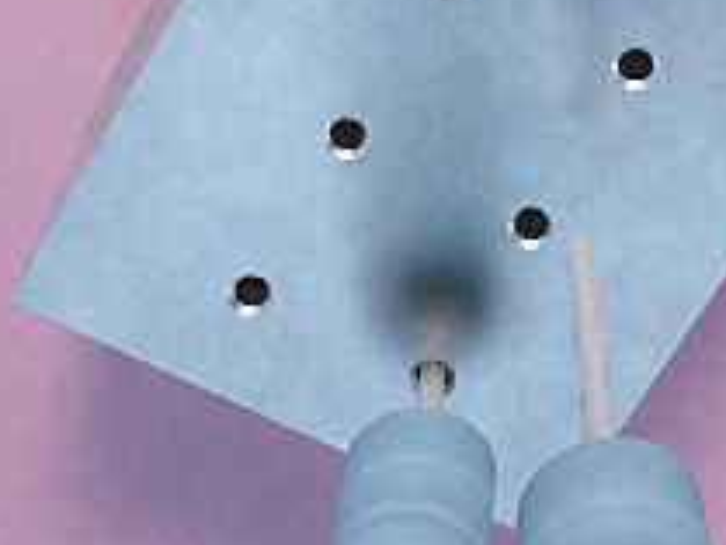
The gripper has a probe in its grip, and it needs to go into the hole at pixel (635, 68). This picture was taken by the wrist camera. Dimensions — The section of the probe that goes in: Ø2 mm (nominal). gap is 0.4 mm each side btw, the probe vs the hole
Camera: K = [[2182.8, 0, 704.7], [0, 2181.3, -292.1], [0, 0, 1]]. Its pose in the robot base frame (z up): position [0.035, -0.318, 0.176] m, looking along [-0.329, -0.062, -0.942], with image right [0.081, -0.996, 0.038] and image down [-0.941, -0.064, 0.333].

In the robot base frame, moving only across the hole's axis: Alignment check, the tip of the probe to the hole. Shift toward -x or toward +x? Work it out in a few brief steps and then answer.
Move to the right ≈ 4.0 mm, along [0.06, -1.00, 0.00]
Move further from the camera ≈ -9.8 mm, along [-1.00, -0.06, 0.00]
x: 4.0 × 0.06 + -9.8 × -1.0 = 10.0 mm
Answer: +x

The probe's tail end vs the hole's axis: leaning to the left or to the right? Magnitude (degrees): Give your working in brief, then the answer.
Leading end at [578, 235]
30 mm back along its center line: [609, 510]
If it were straight, that would be at [570, 523]
The difference has a component of 39.4 px to the right
At about 17.13 px/mm, that's 39.4 / 17.13 = 2.3 mm
Its tail end leans asin(2.3 / 30) = 4° that way, so its leading end points to the left
Answer: Right, 4°

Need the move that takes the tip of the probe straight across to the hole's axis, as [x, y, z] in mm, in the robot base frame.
[10.1, -3.4, 0.0]

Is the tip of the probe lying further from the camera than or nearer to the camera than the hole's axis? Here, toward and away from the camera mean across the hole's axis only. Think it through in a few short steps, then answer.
Leading end at [578, 235], hole at [635, 68]
Gap along the axis ≈ 6.7 mm
Pushed straight in, it lands at [580, 185]
Its miss has a component of 117.4 px further from the camera
Scale that way ≈ 11.94 px/mm
Offset = 117.4 / 11.94 = 9.8 mm
Answer: Further

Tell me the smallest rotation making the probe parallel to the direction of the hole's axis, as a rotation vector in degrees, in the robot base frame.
[-4, -2, 0]

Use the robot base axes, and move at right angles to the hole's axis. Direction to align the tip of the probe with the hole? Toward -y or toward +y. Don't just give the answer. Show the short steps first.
Move to the right ≈ 4.0 mm, along [0.06, -1.00, 0.00]
Move further from the camera ≈ -9.8 mm, along [-1.00, -0.06, 0.00]
y: 4.0 × -1.0 + -9.8 × -0.06 = -3.4 mm
Answer: -y

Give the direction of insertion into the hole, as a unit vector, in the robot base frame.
[0.00, 0.00, -1.00]

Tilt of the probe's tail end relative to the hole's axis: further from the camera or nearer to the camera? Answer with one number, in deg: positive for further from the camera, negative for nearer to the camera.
-1

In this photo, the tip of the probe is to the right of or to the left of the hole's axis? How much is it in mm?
Left, 4.0 mm

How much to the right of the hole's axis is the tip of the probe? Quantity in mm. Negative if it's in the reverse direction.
-4.0
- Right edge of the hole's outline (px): [654, 68]
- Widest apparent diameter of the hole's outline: 37 px
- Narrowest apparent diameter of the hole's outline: 32 px
